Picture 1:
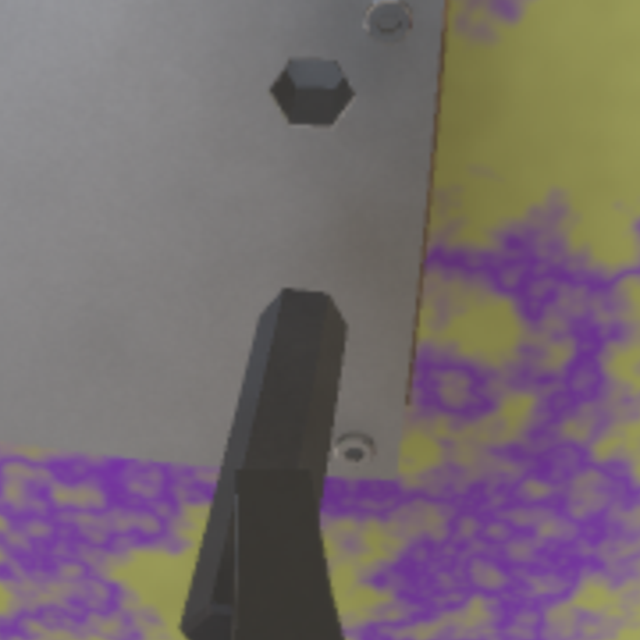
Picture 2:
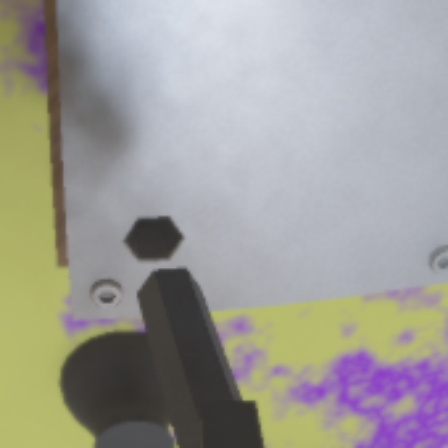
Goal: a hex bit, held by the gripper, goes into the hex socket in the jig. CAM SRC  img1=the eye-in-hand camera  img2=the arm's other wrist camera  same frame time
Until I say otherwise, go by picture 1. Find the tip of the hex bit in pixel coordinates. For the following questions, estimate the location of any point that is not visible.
(304, 317)
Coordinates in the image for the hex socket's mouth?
(311, 94)
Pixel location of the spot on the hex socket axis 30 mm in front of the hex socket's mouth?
(291, 253)
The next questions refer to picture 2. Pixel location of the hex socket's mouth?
(153, 239)
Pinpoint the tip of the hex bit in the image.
(168, 289)
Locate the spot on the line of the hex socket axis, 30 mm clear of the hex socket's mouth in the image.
(183, 371)
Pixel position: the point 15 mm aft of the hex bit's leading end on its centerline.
(193, 369)
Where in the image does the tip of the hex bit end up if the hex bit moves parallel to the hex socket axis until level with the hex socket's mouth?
(145, 183)
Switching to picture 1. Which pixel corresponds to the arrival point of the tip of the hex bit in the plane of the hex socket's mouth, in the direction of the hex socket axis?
(319, 176)
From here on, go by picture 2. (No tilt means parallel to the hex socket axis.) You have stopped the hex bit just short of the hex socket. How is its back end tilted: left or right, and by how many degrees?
Right, 3°
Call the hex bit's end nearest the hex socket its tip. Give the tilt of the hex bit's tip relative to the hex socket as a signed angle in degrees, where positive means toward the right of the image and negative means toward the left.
-3°
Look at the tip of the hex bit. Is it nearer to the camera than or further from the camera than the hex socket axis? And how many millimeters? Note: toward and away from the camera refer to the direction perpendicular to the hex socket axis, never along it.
nearer, 10 mm
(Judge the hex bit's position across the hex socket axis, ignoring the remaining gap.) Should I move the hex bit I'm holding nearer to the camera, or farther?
I should move it farther.
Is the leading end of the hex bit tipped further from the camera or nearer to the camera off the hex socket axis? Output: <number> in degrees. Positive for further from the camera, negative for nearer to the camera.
0
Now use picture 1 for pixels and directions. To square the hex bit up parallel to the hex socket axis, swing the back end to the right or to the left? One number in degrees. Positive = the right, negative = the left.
3
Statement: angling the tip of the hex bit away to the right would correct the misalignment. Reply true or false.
false
